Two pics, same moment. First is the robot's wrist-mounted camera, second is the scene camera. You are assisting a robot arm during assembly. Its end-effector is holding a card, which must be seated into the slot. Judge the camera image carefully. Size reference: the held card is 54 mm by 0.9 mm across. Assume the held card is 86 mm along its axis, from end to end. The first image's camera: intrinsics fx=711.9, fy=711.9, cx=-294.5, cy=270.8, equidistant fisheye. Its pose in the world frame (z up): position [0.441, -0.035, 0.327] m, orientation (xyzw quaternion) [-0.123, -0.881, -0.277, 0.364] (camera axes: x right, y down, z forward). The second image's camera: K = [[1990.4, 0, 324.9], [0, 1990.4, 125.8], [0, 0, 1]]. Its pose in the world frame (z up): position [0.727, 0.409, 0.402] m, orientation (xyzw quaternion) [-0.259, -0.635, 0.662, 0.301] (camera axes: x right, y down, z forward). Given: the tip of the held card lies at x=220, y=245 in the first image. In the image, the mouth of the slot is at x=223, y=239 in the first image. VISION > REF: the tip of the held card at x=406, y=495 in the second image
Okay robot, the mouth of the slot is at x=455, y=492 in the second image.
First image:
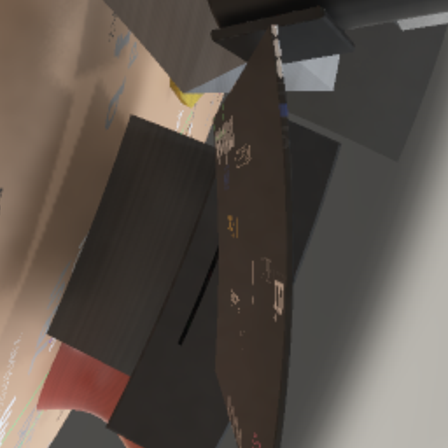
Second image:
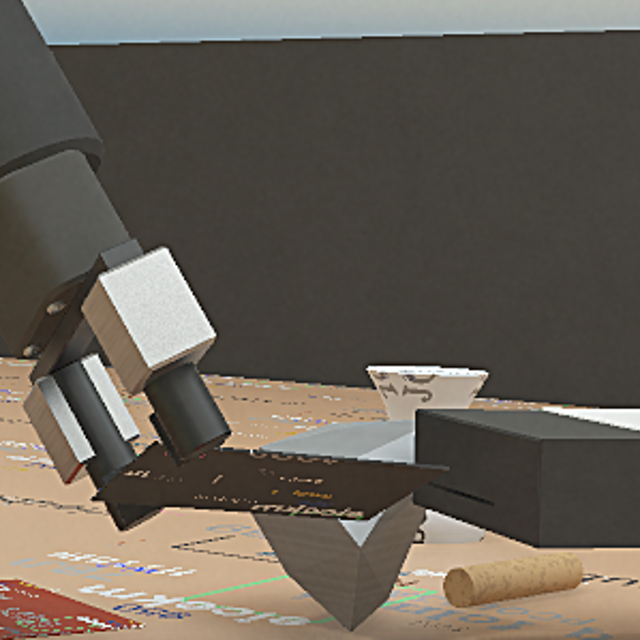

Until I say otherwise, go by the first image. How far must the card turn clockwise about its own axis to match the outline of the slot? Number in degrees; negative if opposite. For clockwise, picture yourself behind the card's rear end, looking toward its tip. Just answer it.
23
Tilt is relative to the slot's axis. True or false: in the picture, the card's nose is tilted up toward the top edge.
True
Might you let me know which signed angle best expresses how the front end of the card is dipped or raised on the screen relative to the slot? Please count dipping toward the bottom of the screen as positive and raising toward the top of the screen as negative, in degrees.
-5°
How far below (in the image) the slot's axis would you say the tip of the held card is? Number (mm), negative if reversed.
1.8
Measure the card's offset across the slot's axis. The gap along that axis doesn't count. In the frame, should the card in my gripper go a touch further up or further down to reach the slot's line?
up
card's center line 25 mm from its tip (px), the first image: x=231, y=252
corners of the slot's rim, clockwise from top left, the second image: x=421, y=478, x=493, y=502, x=493, y=506, x=420, y=482
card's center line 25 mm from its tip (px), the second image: x=327, y=488
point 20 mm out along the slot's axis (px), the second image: x=391, y=492
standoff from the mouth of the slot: 16.1 mm
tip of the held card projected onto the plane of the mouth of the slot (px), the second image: x=458, y=494
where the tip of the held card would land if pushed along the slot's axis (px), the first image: x=218, y=247
